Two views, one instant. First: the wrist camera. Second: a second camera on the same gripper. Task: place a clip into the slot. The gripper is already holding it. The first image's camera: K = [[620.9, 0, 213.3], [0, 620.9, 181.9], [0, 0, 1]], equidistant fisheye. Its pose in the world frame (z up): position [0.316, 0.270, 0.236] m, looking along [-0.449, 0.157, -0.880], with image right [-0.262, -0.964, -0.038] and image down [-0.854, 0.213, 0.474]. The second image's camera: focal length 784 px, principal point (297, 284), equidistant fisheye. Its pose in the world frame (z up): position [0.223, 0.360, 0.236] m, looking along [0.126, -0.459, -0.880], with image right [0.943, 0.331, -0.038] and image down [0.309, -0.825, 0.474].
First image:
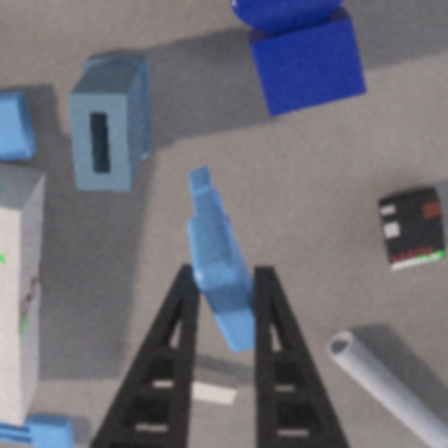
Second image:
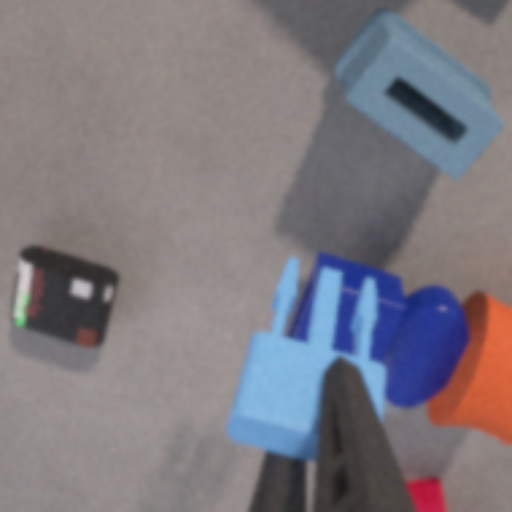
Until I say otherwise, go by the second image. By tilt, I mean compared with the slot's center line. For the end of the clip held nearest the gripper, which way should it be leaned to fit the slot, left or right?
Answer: right
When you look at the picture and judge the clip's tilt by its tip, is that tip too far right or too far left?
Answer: The tip is too far right.
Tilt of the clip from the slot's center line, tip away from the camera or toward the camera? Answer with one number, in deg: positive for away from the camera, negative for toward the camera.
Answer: -6
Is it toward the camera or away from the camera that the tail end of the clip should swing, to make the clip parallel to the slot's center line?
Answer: toward
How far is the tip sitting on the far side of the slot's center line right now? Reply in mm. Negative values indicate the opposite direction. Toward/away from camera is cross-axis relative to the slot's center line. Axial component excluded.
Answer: 21.2
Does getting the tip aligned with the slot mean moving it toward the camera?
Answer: yes
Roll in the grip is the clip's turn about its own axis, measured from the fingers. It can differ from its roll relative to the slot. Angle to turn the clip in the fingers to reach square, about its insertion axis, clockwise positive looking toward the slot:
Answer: +21°
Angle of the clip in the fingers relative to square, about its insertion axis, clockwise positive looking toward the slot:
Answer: -21°
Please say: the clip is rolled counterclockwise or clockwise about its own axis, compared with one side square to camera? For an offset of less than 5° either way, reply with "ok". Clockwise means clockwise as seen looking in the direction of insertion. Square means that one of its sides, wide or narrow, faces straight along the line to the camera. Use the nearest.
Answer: clockwise
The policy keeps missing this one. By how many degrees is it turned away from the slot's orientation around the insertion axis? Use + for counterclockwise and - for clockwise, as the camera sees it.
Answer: 21°
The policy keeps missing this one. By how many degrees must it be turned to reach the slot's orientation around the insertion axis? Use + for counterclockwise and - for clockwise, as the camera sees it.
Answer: -21°
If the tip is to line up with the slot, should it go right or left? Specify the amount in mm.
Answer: right, 24.0 mm
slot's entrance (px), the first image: (100, 143)
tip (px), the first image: (209, 196)
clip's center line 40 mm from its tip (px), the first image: (231, 302)
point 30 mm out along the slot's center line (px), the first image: (75, 196)
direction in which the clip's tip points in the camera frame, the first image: [-0.11, -0.48, 0.87]
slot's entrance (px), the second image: (426, 111)
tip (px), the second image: (329, 278)
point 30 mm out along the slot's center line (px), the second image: (446, 159)
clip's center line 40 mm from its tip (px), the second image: (304, 431)
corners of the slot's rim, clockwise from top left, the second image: (397, 74), (469, 128), (453, 147), (382, 94)
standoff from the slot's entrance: 25.8 mm
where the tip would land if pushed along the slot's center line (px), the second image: (329, 222)
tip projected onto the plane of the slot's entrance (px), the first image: (213, 150)
